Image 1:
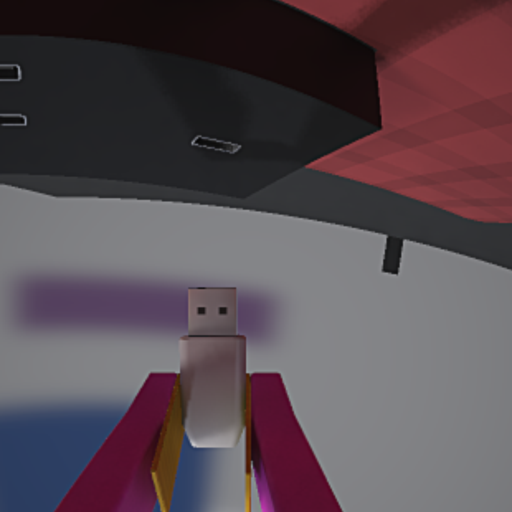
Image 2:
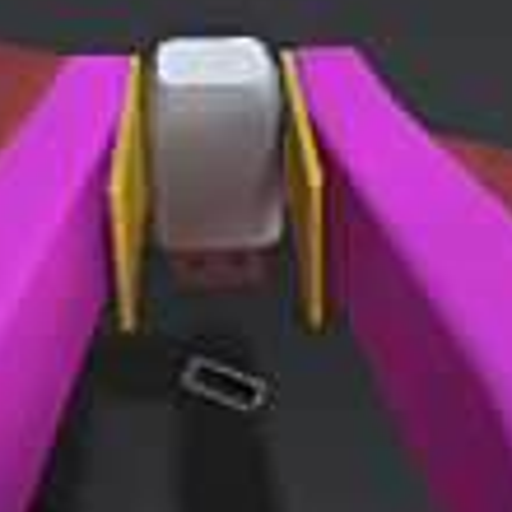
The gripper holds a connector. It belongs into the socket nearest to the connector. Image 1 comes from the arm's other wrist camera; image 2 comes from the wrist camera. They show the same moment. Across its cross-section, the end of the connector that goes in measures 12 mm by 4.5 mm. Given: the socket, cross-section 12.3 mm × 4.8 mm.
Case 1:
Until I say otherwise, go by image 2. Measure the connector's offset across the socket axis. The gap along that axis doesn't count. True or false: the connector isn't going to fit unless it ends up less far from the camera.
False

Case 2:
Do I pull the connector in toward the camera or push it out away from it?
Push it out away from the camera, 4 mm.

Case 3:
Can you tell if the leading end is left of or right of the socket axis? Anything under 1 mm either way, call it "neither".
Left

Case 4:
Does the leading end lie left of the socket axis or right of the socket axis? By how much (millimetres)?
2 mm left

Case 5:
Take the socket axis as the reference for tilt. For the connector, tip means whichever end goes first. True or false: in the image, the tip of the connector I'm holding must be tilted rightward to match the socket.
False

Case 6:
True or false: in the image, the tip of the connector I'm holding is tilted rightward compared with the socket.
True

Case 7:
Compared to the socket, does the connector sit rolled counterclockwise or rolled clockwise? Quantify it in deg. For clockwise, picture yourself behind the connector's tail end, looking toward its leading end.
27° counterclockwise

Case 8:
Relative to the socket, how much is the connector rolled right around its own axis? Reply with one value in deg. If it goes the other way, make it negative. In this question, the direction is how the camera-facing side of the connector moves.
27
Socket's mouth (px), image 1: (216, 144)
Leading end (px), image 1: (213, 288)
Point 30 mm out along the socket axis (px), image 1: (209, 246)
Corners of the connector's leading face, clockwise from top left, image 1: (187, 287), (236, 287), (237, 288), (190, 288)
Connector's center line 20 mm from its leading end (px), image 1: (213, 367)
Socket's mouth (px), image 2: (224, 384)
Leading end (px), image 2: (218, 272)
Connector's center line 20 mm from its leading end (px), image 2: (215, 179)
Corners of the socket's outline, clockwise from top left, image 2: (197, 360), (262, 387), (251, 409), (185, 381)
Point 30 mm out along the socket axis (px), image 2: (229, 291)
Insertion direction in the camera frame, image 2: [-0.07, 0.73, 0.68]
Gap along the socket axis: 41 mm
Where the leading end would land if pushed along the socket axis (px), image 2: (213, 405)
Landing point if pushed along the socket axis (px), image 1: (222, 138)

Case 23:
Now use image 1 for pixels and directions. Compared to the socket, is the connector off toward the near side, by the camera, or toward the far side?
Toward the near side, 4 mm.

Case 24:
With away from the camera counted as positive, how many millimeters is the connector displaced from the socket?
-4 mm
